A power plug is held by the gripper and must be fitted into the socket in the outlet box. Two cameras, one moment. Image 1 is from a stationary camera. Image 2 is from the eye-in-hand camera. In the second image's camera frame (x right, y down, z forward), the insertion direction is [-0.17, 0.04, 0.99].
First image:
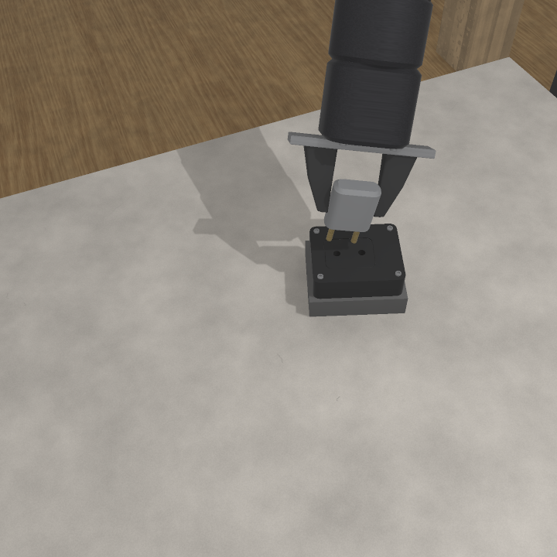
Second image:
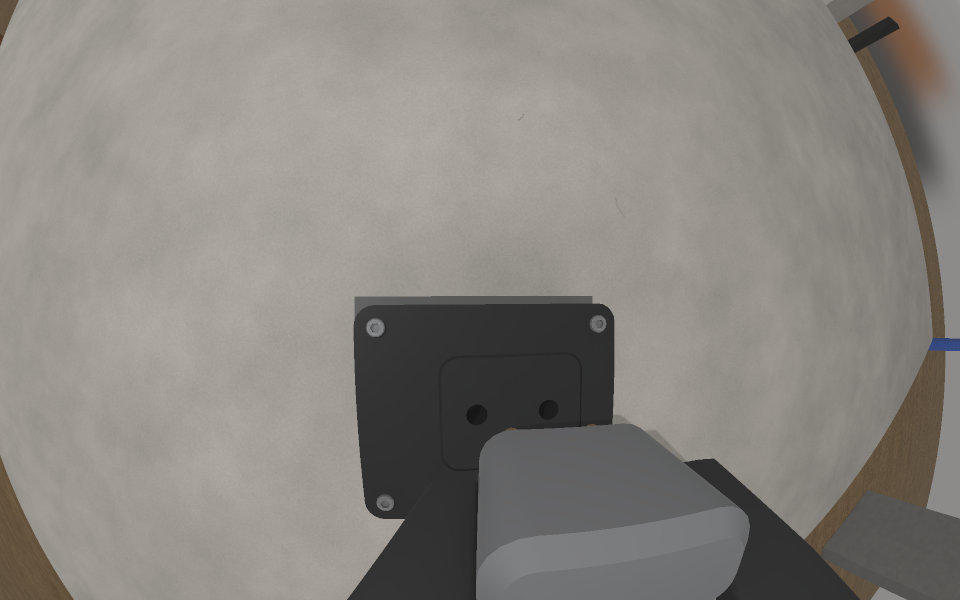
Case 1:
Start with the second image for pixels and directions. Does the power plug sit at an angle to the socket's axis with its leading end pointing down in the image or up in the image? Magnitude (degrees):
2.0 degrees up
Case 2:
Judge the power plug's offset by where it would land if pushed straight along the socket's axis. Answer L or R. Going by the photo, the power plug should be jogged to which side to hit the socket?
L
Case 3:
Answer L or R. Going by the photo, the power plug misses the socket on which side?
R
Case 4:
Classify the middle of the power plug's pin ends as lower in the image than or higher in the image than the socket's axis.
Lower
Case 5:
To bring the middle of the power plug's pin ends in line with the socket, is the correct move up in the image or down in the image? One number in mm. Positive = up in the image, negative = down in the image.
3.0
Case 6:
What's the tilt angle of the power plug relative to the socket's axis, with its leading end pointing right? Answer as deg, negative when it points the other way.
10.0
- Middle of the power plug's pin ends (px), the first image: (341, 240)
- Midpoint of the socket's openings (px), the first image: (349, 253)
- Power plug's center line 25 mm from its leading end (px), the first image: (348, 216)
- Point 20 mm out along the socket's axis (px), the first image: (350, 235)
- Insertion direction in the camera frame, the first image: [0.03, 0.63, 0.78]
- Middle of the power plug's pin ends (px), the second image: (551, 434)
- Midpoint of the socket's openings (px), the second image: (513, 412)
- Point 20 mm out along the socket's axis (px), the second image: (537, 436)
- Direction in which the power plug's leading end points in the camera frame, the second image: [0.01, 0.00, 1.00]
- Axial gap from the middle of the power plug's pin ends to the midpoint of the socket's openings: 11.1 mm
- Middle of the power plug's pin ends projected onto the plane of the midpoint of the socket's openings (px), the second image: (537, 422)
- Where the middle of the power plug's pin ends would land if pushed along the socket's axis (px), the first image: (340, 250)
